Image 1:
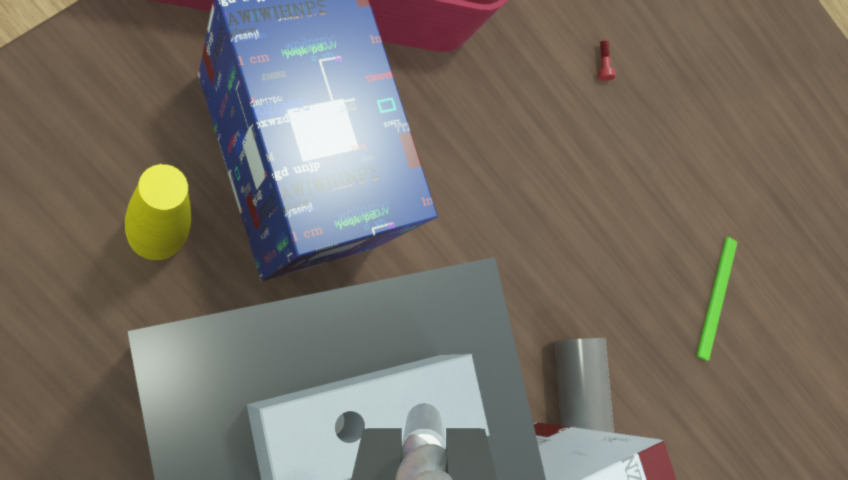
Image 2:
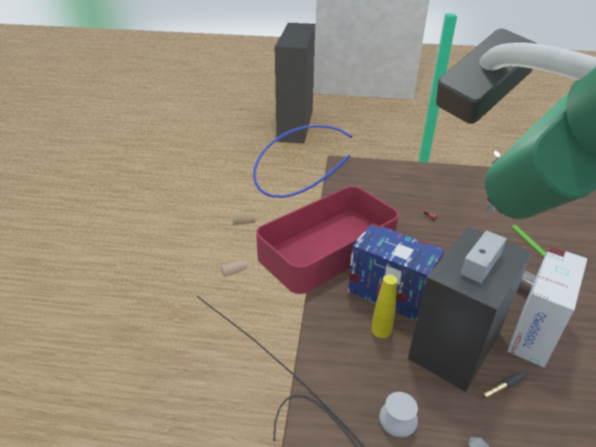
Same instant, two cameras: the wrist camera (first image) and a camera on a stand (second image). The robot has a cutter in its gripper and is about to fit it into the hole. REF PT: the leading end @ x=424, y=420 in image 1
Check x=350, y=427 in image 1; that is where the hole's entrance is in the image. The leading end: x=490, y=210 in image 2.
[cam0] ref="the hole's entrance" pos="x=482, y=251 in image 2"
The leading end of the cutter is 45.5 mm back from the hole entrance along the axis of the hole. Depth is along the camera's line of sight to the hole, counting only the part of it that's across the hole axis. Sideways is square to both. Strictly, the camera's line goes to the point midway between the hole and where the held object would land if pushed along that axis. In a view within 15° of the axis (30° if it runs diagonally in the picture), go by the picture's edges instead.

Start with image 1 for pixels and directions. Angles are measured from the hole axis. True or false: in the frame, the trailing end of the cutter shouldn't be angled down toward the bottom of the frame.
True

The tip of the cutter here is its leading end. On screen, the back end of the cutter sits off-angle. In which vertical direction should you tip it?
Up

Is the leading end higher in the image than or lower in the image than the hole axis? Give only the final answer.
higher

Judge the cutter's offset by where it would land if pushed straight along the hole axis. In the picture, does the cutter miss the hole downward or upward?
It misses upward in the picture.

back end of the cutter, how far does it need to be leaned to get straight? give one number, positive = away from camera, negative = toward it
+20°

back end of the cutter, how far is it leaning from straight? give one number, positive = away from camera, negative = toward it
-20°
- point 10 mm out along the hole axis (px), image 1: x=362, y=430
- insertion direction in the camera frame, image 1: [-0.37, 0.16, 0.92]
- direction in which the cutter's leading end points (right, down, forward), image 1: [0.00, 0.12, 0.99]
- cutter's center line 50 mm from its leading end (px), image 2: x=494, y=174
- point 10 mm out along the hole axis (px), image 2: x=484, y=243
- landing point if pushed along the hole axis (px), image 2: x=478, y=248
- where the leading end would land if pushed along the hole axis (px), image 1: x=352, y=407
